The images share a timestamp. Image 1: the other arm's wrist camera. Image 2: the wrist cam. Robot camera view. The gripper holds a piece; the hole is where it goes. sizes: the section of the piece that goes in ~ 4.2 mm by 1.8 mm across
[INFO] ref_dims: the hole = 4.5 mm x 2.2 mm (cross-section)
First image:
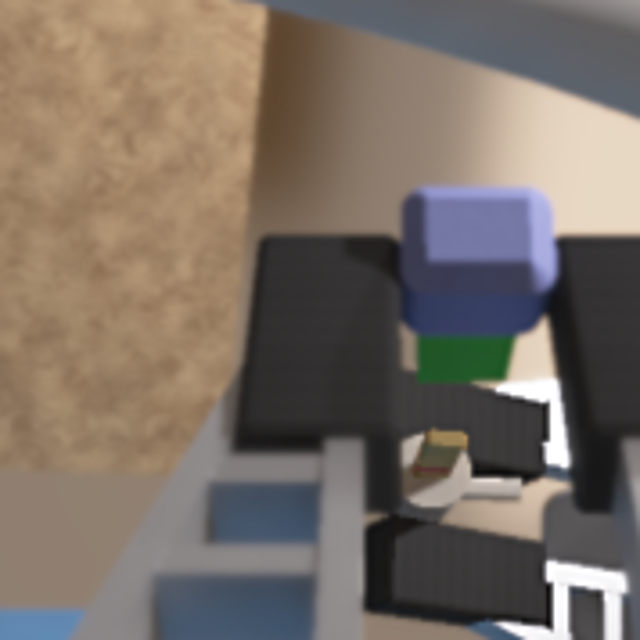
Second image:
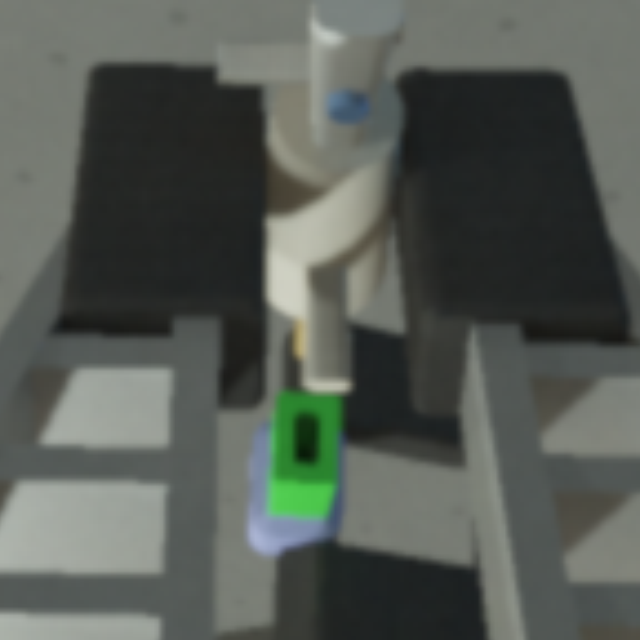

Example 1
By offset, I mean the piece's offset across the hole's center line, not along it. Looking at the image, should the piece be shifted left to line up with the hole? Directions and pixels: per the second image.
No
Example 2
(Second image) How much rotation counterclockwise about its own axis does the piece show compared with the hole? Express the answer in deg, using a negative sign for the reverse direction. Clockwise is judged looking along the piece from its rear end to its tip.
2
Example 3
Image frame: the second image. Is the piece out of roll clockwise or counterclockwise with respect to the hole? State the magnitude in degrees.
counterclockwise, 2°
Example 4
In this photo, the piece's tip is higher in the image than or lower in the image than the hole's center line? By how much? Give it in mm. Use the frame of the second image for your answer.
higher, 0.2 mm
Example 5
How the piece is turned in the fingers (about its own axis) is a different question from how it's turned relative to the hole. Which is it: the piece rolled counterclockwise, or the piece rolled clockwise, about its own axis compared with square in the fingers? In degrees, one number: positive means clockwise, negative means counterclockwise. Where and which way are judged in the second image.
0
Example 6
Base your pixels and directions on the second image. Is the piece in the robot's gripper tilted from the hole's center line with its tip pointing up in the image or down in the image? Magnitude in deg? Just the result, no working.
down, 6°
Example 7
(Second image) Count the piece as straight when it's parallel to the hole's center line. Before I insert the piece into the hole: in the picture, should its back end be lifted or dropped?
Dropped
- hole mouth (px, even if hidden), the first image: (461, 354)
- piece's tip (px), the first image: (446, 438)
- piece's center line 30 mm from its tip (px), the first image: (411, 511)
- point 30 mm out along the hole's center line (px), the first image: (447, 457)
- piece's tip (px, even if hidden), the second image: (309, 332)
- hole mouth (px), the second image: (306, 438)
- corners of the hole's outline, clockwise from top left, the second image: (294, 410), (320, 411), (319, 466), (292, 464)
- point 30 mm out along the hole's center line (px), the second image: (330, 324)
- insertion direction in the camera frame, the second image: [0.00, 0.36, 0.93]
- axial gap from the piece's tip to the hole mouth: 27.5 mm
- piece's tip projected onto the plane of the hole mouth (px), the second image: (290, 435)
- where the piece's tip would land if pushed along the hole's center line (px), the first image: (459, 339)
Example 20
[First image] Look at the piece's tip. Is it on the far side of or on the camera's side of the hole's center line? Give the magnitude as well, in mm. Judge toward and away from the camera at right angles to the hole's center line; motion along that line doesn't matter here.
far side, 1.3 mm
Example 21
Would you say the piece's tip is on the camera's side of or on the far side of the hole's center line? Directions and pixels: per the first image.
far side
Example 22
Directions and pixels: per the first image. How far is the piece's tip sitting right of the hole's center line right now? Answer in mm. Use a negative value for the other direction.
-0.3
